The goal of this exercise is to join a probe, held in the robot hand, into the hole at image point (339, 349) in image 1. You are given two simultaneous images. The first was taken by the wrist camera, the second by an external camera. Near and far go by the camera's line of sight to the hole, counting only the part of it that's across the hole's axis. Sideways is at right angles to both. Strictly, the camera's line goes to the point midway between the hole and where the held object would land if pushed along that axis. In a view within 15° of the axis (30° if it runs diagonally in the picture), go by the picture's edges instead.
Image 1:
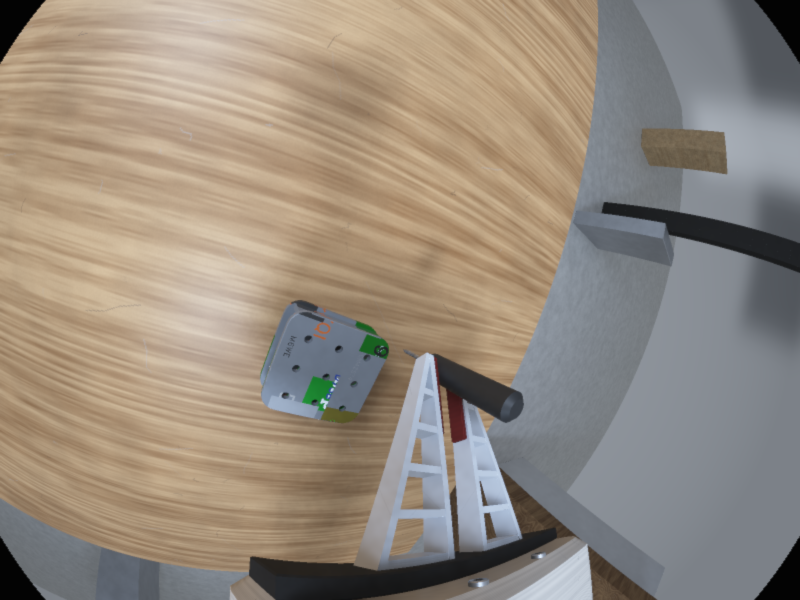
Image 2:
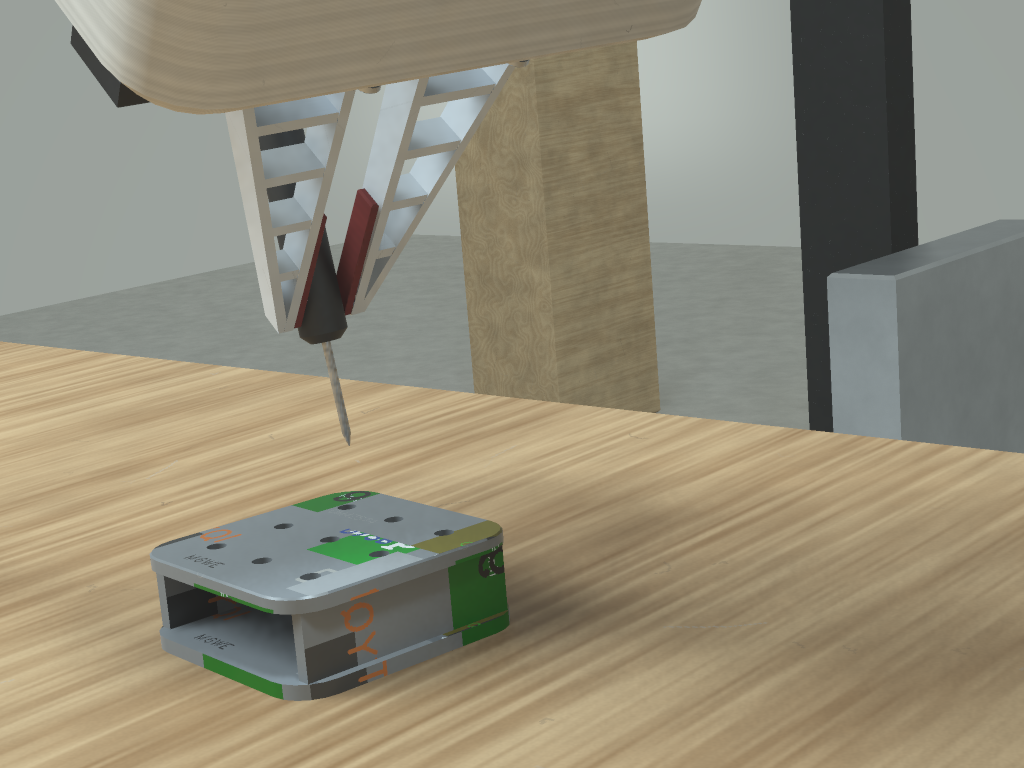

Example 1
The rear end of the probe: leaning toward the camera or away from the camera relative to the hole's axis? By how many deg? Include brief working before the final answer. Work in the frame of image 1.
Tip at (403, 349)
50 mm back along its center line: (468, 385)
If it were straight, that would be at (463, 403)
The difference has a component of 8.4 px toward the camera
At about 1.62 px/mm, that's 8.4 / 1.62 = 5.2 mm
Its rear end leans asin(5.2 / 50) = 6° that way, so its tip points away from the camera
Answer: 6° toward
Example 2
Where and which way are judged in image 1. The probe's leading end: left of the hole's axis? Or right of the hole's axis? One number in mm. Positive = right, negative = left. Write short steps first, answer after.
Tip at (403, 349), hole at (339, 349)
Gap along the axis ≈ 9.3 mm
Pushed straight in, it lands at (395, 342)
Its miss has a component of 47.6 px right
Scale that way ≈ 1.95 px/mm
Offset = 47.6 / 1.95 = 24.4 mm
Answer: 24.4
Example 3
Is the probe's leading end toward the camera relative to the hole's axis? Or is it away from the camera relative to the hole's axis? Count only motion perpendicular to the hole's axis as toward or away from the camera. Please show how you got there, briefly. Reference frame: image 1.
Image 1: tip at (403, 349), hole at (339, 349)
Image 2: tip at (349, 445), hole at (283, 526)
Let g be the gap along the axis, d the offset away from image 1's camera, and s the offset to the right in image 1
s ≈ 24.4 mm
In image 1 it looks 17.1 mm out along the axis: 0.5 g + 0.86 d - 0.15 s = 17.1
In image 2 it looks 16.1 mm out along the axis: 0.96 g + 0.03 d + 0.27 s = 16.1
Solving: g = 9.3 mm, d = 18.7 mm
Answer: away
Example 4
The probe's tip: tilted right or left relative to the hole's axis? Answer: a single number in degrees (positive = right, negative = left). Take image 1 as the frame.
-7
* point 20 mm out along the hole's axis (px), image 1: (351, 368)
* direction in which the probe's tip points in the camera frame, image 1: [-0.47, -0.12, 0.87]
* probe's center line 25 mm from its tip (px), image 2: (325, 337)
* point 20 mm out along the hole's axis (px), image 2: (273, 434)
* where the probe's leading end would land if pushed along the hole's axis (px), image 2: (353, 485)
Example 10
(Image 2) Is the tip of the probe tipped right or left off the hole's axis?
right
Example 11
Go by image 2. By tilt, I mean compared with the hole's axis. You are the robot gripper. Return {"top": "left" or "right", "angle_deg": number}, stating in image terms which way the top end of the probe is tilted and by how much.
{"top": "left", "angle_deg": 7}
